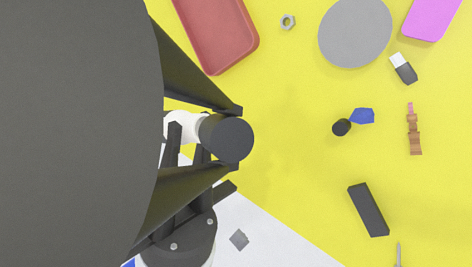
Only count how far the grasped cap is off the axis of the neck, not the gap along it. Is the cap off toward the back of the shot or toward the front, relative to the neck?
Toward the front
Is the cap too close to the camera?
Yes.
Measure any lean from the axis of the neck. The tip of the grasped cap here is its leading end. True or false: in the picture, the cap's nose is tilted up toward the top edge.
True
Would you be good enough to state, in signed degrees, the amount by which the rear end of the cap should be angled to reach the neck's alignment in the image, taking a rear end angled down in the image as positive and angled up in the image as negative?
-7°
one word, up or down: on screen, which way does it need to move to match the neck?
up
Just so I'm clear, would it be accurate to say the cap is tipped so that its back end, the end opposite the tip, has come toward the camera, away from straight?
Yes
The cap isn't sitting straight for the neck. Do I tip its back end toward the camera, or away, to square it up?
Away
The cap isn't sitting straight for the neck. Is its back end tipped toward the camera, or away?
Toward
